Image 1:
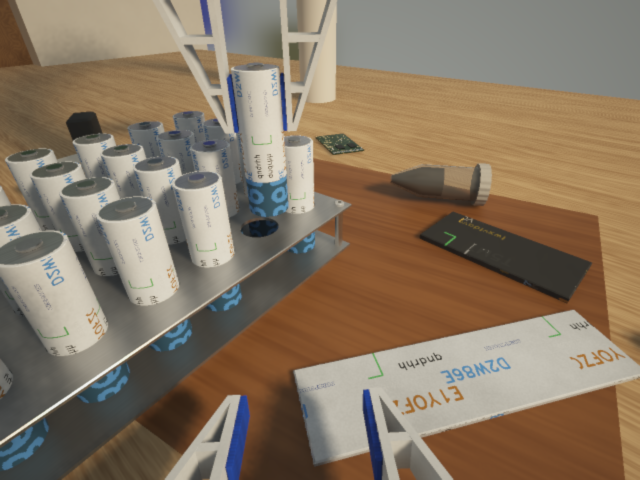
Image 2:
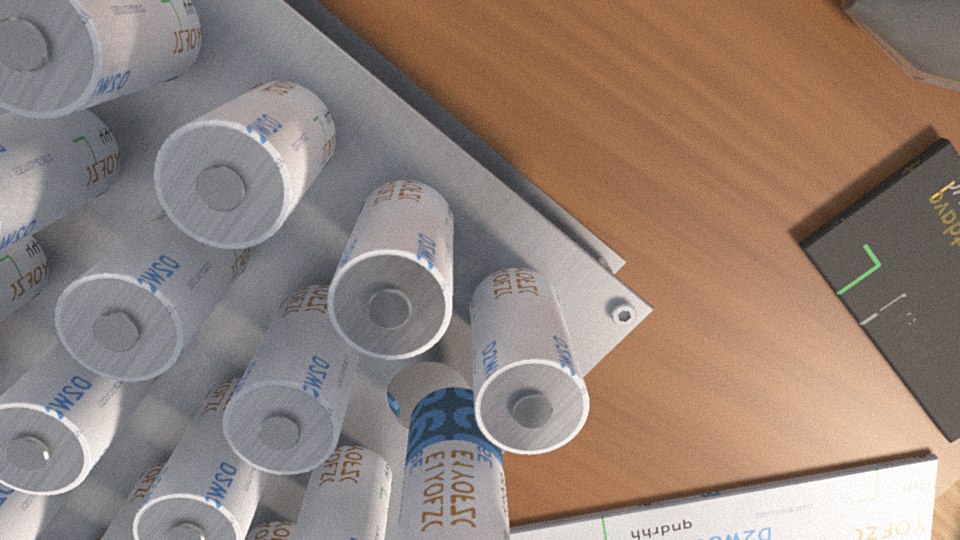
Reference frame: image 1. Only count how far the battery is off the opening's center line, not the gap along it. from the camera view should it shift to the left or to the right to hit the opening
to the left
